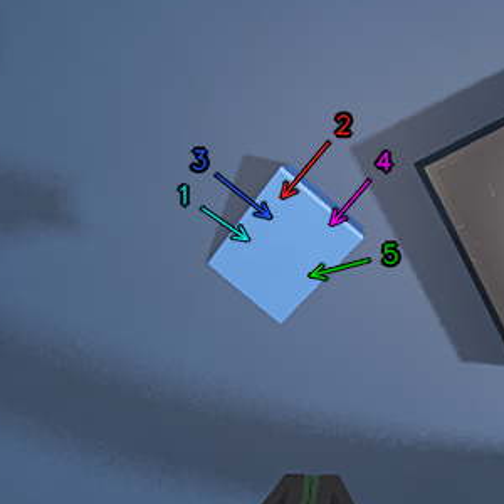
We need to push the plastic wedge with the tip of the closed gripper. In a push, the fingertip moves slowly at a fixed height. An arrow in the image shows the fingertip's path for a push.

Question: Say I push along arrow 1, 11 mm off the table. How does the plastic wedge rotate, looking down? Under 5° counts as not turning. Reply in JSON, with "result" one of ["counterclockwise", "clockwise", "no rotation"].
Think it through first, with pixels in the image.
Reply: The push goes from (202, 208) to (247, 239).
In the image, it goes mostly right.
The center of mass is at (294, 234).
The push's line passes below the center of mass.
Pushing right, below the center of mass, turns it counterclockwise.
Answer: {"result": "counterclockwise"}
